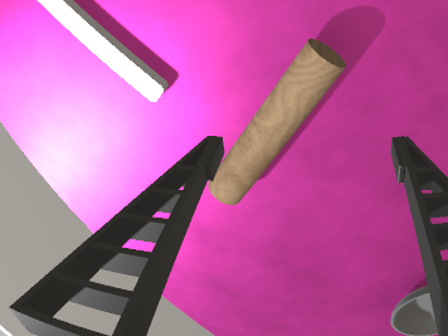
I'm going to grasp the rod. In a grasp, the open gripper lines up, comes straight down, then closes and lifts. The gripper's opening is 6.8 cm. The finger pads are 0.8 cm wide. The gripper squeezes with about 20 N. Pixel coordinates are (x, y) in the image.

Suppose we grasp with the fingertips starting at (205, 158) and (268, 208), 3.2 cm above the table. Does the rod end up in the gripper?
No
